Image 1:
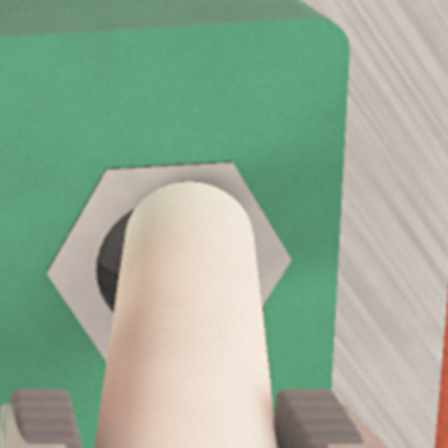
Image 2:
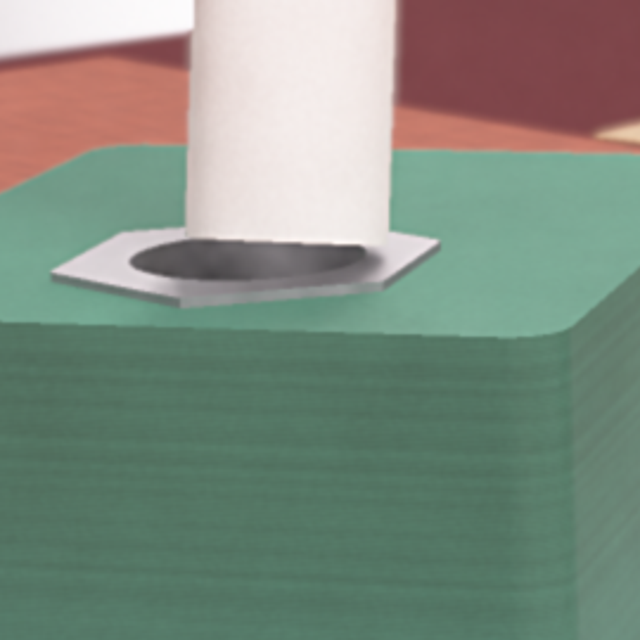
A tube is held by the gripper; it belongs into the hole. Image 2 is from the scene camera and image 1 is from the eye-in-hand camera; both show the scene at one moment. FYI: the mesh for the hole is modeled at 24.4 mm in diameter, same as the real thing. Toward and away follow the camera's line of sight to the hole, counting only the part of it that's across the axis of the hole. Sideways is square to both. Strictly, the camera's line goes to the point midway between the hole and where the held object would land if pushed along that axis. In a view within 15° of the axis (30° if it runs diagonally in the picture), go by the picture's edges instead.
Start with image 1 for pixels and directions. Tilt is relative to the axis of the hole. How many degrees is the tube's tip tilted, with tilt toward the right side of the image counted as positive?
10.2°
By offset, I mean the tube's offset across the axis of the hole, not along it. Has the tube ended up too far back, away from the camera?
No
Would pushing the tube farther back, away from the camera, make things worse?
No
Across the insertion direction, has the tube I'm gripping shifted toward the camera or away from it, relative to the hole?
It has shifted toward the camera.
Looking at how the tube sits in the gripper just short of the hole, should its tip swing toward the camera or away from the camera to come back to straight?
Its tip should swing 5.9° toward the camera.
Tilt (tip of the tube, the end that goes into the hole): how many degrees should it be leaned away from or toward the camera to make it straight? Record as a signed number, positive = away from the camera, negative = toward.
-5.9°
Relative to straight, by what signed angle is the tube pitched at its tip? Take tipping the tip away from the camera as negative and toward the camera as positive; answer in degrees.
-5.9°
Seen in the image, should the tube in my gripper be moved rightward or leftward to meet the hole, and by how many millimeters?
Leftward, 4.7 mm
